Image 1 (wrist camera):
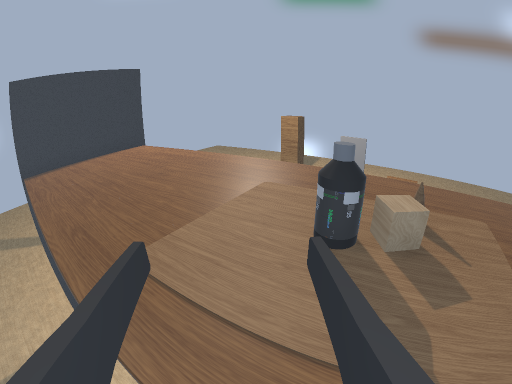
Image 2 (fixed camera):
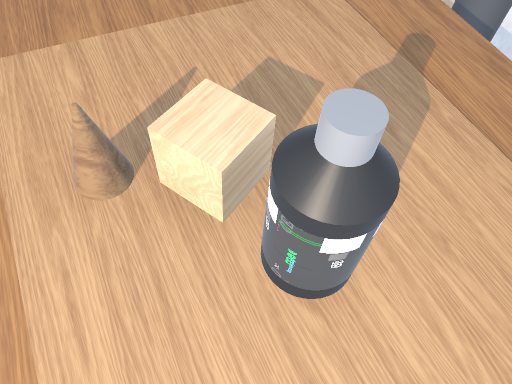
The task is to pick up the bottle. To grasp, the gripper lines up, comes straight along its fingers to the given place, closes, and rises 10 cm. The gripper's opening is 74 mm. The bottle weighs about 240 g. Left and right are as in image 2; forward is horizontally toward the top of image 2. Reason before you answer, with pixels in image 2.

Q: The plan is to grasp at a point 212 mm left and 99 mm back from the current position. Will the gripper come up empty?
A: Open fingertips: (281, 94) and (429, 157)
Their height above the table: 119 mm
Way in: clear.
The fingers overlap it by 8 mm from their tips.
They meet a corner or a slope.
That's too steep for friction to hold.
Answer: Yes.
